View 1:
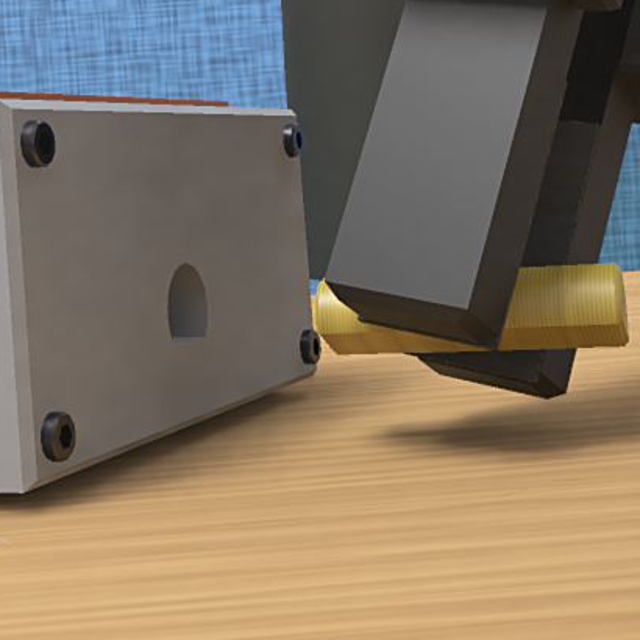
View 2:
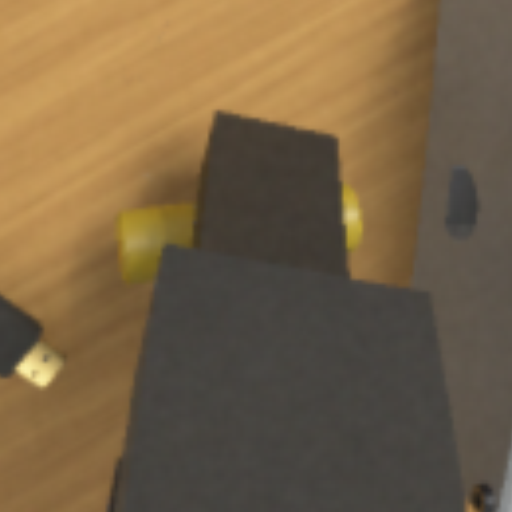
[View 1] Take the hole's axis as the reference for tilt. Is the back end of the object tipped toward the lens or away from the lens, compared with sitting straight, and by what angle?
Away from the lens, 6°

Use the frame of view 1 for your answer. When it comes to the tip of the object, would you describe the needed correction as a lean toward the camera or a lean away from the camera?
Away

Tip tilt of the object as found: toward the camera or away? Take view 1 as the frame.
As found, the tip is tilted 6° toward the camera.

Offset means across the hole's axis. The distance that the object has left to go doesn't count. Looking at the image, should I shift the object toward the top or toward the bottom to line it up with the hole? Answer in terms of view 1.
Shift it toward the top of the image.

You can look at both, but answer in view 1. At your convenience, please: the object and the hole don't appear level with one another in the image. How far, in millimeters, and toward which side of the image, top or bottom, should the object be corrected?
Toward the top, 1.8 mm

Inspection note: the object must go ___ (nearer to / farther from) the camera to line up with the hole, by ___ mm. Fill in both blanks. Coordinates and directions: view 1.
Nearer to, 2.5 mm

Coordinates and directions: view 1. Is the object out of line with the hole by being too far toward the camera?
No

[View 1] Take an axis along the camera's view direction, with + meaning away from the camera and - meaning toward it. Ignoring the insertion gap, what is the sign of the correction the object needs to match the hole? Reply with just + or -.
-
